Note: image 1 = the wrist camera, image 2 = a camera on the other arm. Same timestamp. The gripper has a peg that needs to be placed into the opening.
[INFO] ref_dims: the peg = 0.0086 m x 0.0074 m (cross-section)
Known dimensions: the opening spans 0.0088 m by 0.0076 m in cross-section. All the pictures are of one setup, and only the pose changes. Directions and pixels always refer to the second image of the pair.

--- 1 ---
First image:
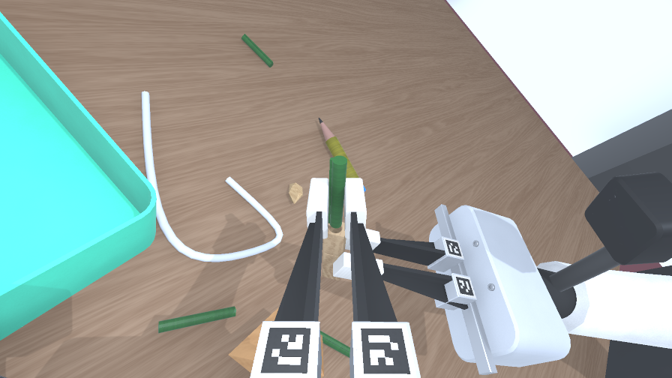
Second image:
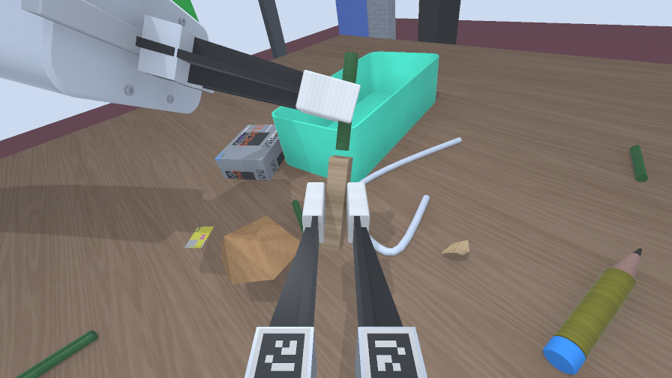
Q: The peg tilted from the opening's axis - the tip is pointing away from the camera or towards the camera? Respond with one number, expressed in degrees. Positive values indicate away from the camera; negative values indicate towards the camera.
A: 0
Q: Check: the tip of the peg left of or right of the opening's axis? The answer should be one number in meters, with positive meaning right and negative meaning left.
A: 0.000
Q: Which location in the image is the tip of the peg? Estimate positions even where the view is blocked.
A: [342, 149]

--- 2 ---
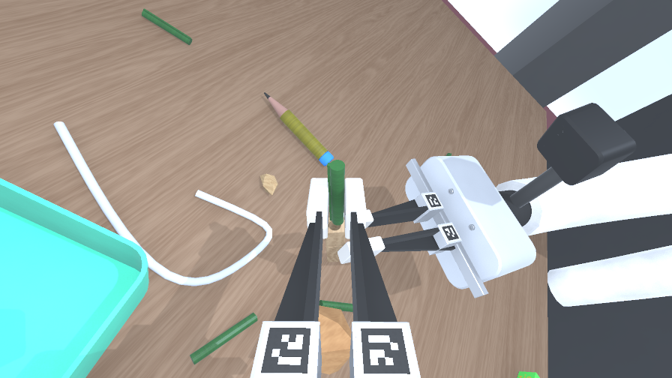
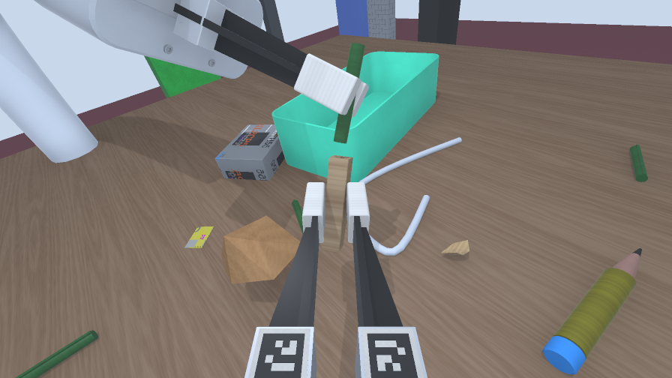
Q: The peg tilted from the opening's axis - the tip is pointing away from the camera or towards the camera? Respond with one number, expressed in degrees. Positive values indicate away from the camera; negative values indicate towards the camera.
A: 1
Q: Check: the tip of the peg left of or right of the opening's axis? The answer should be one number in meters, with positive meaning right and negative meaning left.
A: -0.002
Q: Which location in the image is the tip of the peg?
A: [340, 142]

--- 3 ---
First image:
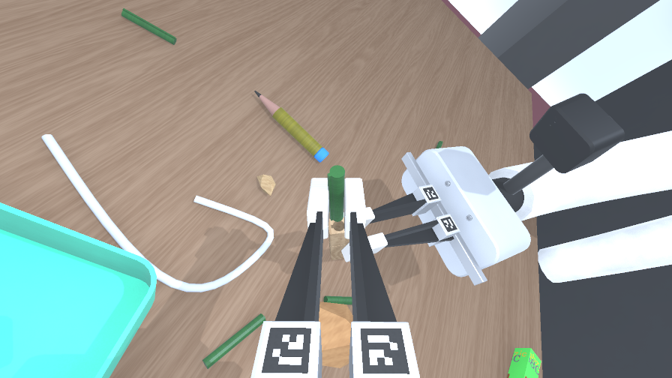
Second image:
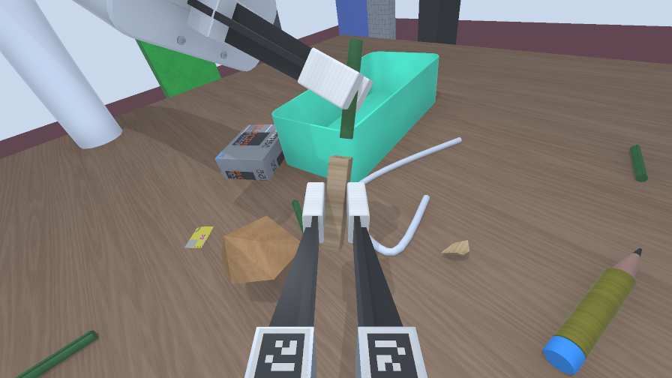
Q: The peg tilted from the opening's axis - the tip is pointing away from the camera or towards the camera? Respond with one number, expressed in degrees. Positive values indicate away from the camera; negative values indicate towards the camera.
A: 0
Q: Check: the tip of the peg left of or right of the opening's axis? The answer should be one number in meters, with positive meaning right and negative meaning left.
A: 0.002
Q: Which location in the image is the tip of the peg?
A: [346, 138]

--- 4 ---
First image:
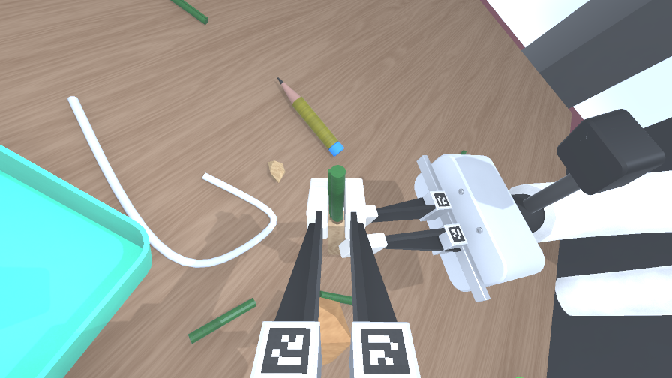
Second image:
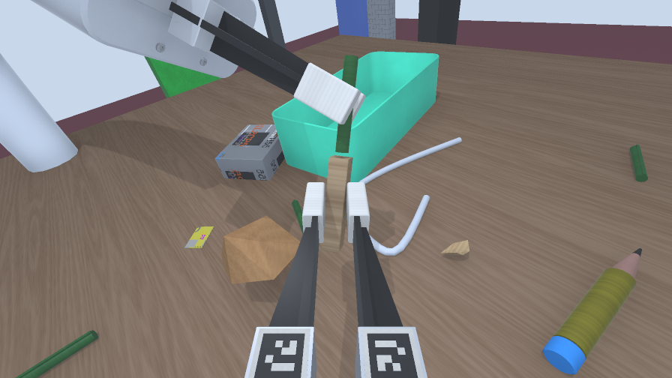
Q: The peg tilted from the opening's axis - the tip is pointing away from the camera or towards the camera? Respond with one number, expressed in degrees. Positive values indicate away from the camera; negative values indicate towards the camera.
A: 0
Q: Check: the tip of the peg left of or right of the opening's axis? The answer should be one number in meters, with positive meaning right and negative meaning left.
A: 0.000
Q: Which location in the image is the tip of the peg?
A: [341, 152]

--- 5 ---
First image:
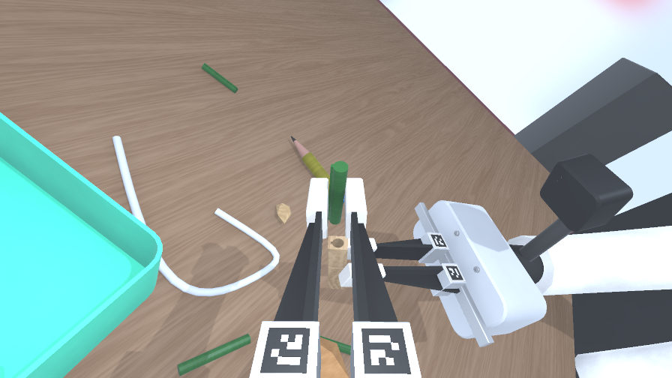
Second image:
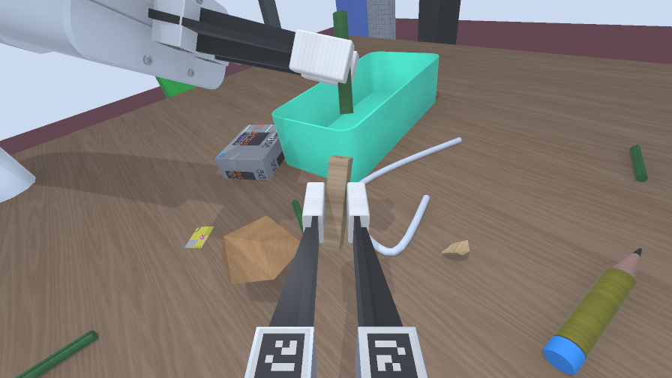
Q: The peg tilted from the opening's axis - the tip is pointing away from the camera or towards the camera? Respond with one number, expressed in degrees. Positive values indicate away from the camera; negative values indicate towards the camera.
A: 1
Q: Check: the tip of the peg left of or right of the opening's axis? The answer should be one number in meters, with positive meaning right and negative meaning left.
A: 0.001
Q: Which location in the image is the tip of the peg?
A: [346, 113]
